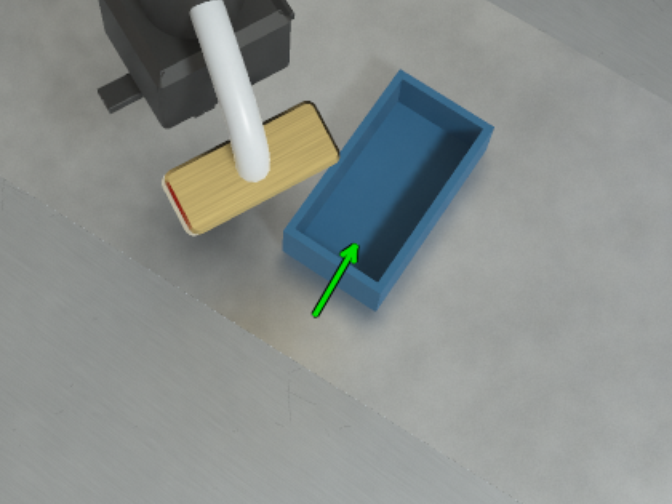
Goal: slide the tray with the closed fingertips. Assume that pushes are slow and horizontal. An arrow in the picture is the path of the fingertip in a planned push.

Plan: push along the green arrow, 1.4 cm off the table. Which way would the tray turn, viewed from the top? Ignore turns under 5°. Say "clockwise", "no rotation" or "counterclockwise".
no rotation

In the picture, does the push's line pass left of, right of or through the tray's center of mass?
Through it

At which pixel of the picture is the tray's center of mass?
(387, 191)

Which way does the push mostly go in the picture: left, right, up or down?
up

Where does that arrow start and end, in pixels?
From (315, 314) to (354, 246)
